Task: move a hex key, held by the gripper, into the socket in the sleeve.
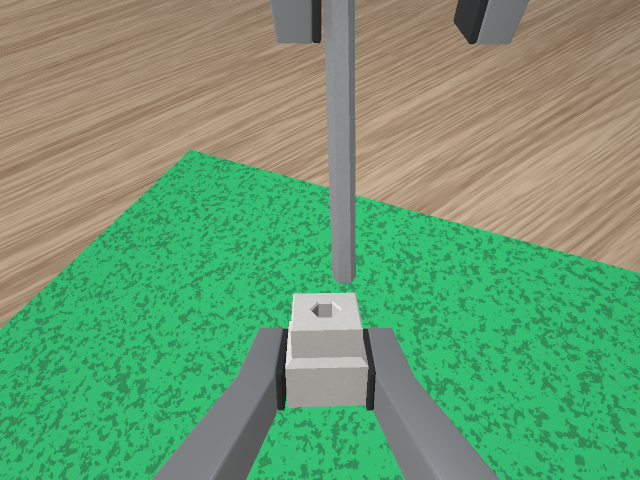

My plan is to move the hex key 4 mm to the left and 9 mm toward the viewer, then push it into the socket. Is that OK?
No. Tilt the hex key's rear end 2° to the right, pivoting on its tip. Then make that move, and guide it straight in.
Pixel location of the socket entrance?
(325, 309)
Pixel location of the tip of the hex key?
(344, 279)
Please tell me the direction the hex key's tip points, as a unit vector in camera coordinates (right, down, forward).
[0.04, 0.90, 0.44]
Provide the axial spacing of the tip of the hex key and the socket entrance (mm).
3 mm
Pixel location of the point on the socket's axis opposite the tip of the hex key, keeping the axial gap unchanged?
(325, 298)
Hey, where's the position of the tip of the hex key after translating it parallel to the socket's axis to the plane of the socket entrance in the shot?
(343, 289)
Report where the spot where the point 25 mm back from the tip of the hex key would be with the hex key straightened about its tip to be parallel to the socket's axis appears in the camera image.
(346, 184)
